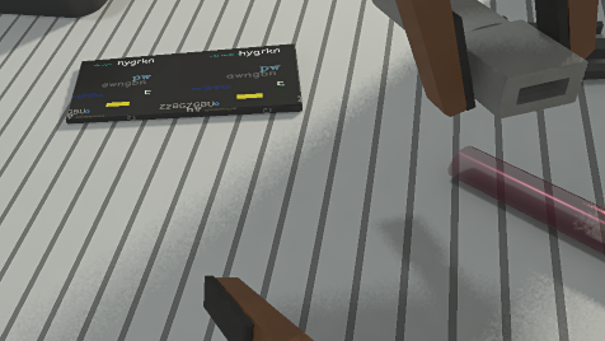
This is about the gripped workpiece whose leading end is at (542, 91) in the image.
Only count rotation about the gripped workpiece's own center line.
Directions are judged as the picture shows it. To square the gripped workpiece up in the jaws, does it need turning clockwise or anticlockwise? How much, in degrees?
anticlockwise, 16°

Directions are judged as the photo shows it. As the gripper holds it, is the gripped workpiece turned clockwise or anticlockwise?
clockwise

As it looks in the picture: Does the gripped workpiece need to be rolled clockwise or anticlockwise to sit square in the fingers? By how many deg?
anticlockwise, 16°

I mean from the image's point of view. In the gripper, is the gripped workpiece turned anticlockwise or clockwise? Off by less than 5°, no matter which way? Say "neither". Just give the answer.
clockwise
